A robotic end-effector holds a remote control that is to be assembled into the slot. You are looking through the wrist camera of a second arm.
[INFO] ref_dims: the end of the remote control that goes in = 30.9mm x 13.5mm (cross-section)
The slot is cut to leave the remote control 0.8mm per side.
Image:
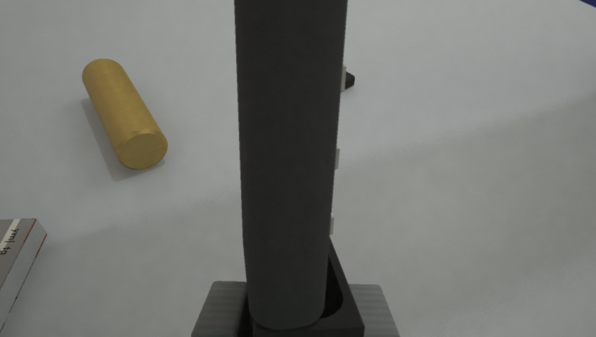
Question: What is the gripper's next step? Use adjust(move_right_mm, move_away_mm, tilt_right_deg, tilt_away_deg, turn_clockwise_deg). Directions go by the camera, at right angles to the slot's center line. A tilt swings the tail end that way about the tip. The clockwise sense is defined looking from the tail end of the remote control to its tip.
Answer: adjust(3.9, 4.2, 0, 4, 4)
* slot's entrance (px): (297, 265)
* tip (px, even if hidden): (278, 272)
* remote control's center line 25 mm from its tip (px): (280, 159)
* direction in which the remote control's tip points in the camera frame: [-0.03, 0.91, 0.41]
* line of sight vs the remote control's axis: 50 degrees
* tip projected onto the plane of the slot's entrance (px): (278, 276)
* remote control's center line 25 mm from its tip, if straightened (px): (281, 156)
